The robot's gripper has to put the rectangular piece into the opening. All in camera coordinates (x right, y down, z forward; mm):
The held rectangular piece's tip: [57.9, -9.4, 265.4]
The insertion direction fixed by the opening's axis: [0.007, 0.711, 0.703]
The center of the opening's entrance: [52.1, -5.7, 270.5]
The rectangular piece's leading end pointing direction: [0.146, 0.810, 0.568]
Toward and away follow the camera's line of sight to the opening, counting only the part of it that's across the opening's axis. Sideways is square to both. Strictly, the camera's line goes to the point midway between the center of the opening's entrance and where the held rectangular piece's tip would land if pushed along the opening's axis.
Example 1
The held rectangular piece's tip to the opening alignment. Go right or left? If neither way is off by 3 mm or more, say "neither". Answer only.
Left
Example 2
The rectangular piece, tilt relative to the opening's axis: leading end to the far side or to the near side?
Near side
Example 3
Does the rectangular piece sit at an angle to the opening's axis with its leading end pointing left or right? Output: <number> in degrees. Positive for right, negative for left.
+10
